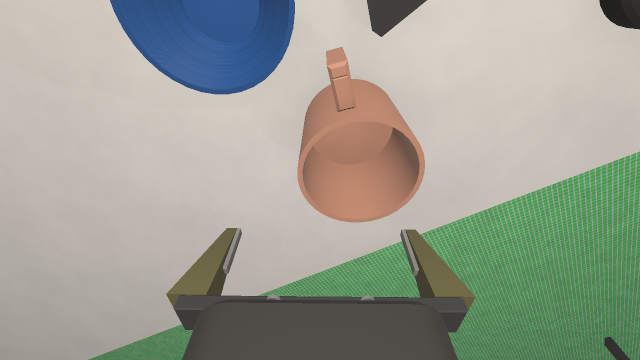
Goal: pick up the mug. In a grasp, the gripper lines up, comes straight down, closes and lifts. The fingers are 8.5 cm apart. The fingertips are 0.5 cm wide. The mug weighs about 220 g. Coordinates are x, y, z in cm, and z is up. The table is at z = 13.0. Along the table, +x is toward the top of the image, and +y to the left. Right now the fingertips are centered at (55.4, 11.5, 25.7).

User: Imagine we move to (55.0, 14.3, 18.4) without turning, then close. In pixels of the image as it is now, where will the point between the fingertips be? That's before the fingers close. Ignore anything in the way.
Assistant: (284, 165)

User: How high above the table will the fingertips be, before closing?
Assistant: 5.4 cm

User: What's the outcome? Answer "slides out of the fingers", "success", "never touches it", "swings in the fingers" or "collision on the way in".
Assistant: success

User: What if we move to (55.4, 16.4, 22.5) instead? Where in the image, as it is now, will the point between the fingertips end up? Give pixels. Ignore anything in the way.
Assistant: (243, 194)

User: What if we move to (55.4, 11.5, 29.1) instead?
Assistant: (320, 287)
